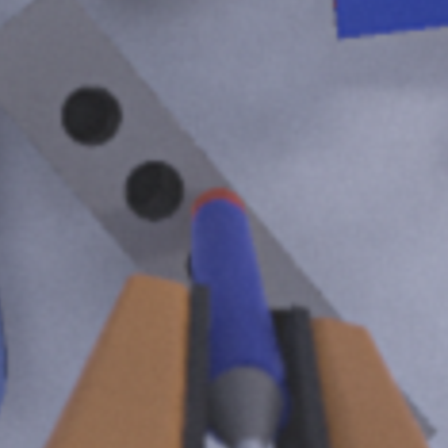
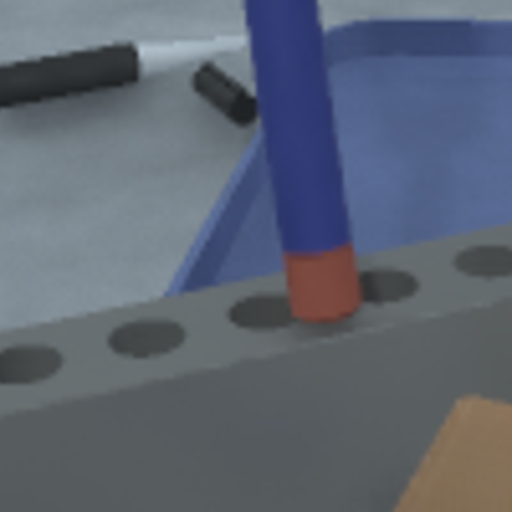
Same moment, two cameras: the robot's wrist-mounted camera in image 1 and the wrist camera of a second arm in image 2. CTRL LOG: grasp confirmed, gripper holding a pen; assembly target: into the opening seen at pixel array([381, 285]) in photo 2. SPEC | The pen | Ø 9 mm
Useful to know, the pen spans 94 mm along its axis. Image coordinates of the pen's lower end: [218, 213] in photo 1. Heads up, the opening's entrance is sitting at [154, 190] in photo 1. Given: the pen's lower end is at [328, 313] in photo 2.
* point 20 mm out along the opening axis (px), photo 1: [167, 200]
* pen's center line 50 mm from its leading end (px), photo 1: [230, 308]
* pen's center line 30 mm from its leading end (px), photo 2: [291, 80]
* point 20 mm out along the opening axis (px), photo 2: [375, 144]
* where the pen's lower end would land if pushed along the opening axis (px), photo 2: [328, 319]
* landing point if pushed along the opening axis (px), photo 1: [217, 212]

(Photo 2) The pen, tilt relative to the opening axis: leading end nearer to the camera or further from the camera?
nearer

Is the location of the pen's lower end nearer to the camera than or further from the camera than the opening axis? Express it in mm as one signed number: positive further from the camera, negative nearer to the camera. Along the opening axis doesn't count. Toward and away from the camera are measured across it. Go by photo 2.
-8.6

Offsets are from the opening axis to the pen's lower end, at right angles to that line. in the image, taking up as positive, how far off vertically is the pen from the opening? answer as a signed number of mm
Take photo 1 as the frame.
-3.8 mm
